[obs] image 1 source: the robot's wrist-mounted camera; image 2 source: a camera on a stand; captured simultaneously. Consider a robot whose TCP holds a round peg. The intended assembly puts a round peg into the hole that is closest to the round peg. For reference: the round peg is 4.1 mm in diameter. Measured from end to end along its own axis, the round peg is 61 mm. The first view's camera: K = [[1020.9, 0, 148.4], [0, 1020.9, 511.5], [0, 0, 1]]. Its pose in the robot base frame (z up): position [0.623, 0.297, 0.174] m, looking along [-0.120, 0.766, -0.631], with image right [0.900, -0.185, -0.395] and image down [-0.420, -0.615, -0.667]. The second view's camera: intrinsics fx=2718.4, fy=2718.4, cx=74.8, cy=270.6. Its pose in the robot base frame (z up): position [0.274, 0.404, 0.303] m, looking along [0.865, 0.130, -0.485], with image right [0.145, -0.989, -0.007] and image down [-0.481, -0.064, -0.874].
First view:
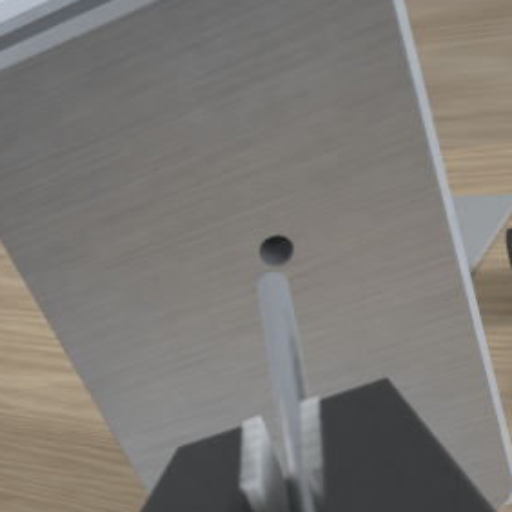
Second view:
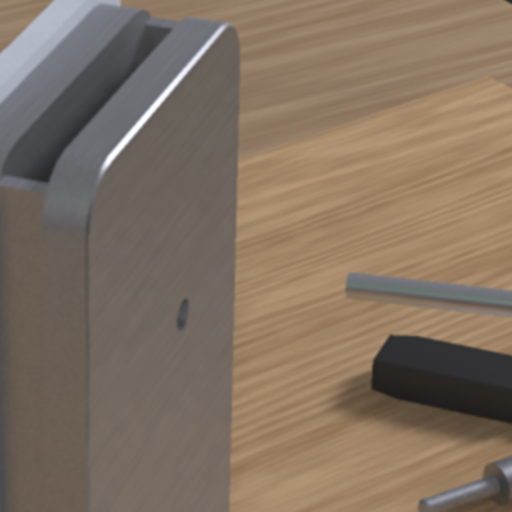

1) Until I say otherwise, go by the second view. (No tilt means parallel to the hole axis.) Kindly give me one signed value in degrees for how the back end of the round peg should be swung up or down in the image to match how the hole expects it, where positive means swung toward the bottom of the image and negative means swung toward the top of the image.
+4°
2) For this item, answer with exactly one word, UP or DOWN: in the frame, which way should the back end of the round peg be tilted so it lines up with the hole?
DOWN
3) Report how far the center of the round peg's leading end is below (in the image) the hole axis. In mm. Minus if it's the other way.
-9.2
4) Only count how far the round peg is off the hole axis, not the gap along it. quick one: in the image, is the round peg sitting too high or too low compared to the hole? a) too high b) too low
a
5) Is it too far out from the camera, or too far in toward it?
Too far in toward the camera, 4.2 mm.
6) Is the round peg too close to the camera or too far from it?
Too close
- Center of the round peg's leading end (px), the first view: (272, 285)
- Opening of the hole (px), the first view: (276, 250)
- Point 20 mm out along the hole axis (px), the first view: (285, 322)
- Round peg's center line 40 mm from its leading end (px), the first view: (304, 471)
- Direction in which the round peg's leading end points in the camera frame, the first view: [0.01, -0.65, 0.76]
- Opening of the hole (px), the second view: (182, 315)
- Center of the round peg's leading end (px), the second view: (348, 285)
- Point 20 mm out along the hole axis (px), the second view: (305, 339)
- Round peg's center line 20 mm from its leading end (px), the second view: (479, 300)
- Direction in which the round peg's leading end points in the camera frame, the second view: [-0.94, -0.11, 0.32]
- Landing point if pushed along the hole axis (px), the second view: (186, 255)
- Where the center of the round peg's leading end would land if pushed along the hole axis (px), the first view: (262, 193)
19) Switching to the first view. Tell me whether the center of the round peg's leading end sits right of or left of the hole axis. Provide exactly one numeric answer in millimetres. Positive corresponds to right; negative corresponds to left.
-1.1
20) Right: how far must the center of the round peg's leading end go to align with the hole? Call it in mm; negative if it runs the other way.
1.1
